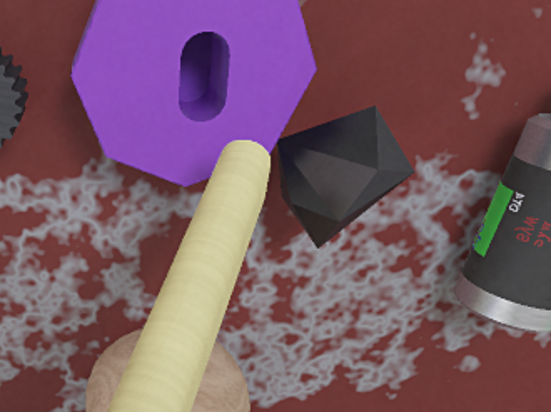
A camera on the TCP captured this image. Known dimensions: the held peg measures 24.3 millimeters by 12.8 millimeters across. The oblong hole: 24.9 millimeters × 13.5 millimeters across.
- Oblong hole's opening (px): [203, 78]
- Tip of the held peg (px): [243, 176]
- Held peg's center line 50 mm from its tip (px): [187, 317]
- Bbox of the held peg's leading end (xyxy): [217, 139, 270, 210]
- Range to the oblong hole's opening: 18.3 cm
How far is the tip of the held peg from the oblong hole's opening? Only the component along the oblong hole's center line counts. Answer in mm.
Hard to tell from nearly end-on: roughly 15 to 34 mm. A look from the side would help.
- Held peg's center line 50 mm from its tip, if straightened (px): [301, 260]
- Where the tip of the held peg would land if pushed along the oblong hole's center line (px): [229, 157]
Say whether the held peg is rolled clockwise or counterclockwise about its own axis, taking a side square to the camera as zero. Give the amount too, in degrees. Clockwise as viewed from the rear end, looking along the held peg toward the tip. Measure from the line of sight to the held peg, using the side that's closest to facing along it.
Counterclockwise, 10.1°
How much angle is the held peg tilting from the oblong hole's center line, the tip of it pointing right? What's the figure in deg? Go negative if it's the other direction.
22.5
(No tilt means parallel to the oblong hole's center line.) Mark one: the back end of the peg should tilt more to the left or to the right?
right
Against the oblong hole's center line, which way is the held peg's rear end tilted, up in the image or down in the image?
Down
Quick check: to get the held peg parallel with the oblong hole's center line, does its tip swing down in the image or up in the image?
Down
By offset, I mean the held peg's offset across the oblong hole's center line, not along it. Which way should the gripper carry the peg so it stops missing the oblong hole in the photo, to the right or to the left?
It should carry it to the left.
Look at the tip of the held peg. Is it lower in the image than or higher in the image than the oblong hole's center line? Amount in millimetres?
Lower, 22.8 mm
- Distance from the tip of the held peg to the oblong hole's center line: 24.8 mm
